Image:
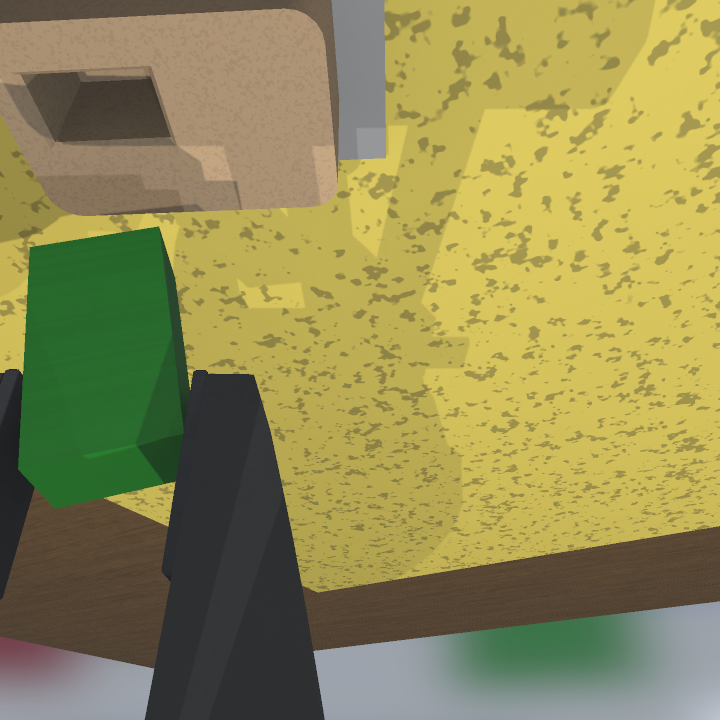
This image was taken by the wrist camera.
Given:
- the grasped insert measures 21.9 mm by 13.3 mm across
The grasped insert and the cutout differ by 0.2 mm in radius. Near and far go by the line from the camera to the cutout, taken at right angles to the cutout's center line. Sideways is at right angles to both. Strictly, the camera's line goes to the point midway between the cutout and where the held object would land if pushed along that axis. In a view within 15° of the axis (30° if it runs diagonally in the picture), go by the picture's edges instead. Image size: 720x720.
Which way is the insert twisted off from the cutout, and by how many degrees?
Clockwise, 4°
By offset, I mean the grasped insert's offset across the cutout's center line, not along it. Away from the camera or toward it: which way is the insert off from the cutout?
away
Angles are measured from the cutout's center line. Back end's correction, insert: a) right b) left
b
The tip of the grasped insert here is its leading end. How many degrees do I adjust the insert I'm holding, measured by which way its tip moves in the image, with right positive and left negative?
12°
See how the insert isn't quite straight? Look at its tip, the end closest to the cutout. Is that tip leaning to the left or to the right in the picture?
Left
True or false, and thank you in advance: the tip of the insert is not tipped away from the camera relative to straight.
False
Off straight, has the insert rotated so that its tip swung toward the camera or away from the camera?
Away from the camera
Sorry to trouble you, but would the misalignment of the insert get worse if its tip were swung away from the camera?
Yes
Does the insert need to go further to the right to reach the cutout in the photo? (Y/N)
N
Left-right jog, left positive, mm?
9.6 mm
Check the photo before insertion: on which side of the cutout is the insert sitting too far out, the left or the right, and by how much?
The right, 9.6 mm
